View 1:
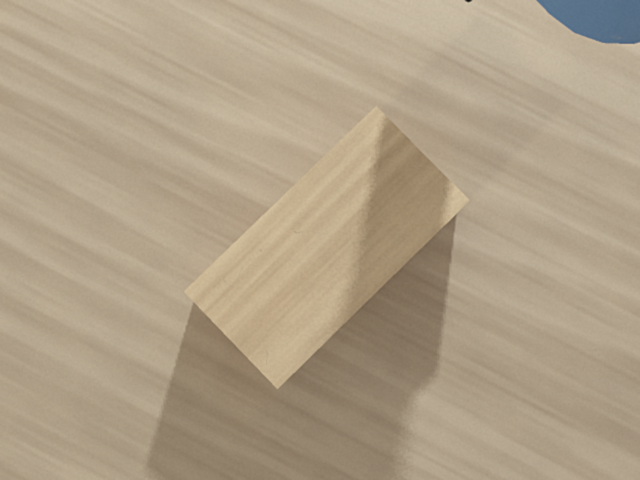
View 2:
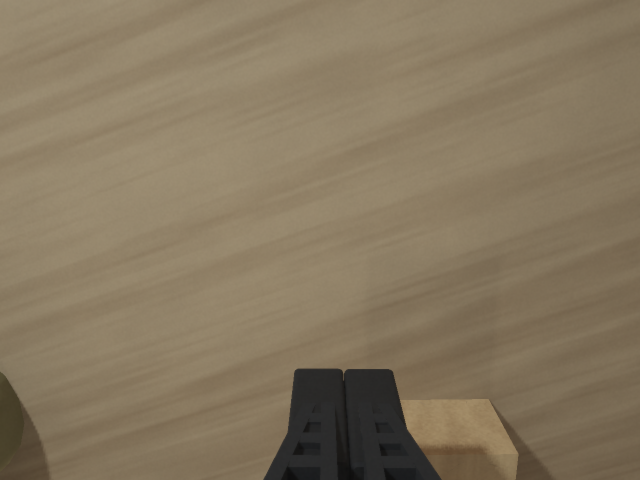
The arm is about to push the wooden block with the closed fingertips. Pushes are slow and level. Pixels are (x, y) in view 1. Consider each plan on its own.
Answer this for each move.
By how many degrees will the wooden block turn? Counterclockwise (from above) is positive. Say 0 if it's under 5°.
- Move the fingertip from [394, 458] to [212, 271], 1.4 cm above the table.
-50
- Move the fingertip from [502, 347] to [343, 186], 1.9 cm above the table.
44
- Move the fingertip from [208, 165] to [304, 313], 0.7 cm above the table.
44
